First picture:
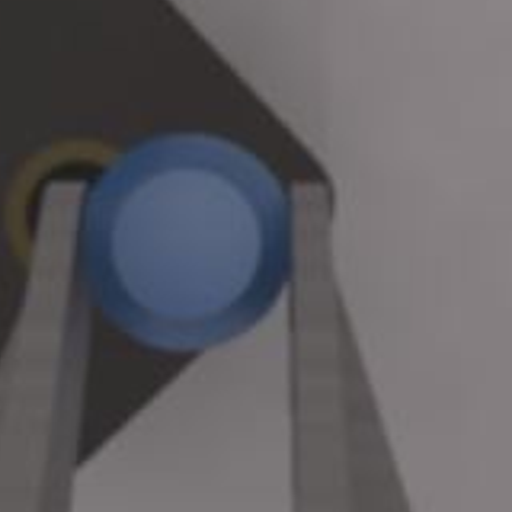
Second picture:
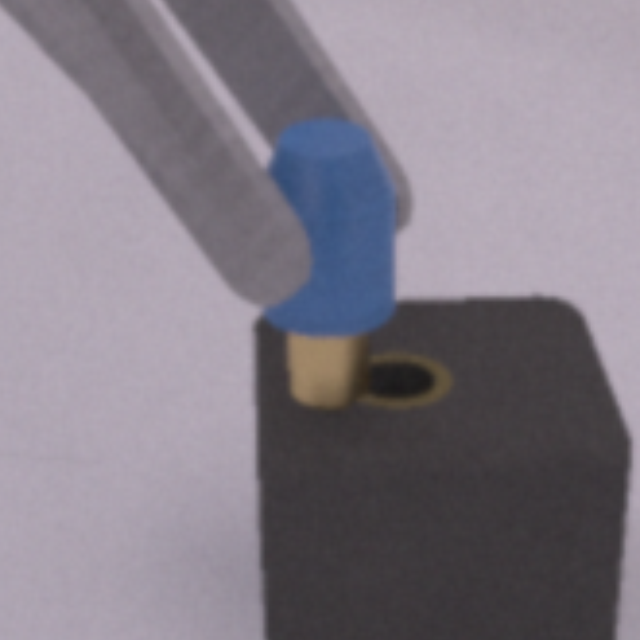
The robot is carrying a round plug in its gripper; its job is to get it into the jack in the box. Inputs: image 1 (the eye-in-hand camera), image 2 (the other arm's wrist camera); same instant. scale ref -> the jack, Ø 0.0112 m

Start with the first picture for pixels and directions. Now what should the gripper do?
Tilt the round plug's rear end 3 degrees left, pivoting on its tip. Move the round plug 12.0 mm left and 2.0 mm toward the top of the picture. Then slide it straight in.
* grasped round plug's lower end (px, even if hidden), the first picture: [192, 234]
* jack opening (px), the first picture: [78, 213]
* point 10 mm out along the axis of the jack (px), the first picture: [64, 216]
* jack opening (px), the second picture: [396, 380]
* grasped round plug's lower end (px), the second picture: [330, 395]
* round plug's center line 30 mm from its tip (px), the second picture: [326, 191]
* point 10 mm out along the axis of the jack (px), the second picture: [397, 314]
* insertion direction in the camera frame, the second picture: [-0.01, 0.87, 0.50]
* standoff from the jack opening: 2.1 mm
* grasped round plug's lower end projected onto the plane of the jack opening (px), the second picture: [330, 409]
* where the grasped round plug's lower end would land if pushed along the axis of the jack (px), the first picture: [193, 233]
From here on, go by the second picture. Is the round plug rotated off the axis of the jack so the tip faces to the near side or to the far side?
far side
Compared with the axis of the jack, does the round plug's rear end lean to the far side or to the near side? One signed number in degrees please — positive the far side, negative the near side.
-3
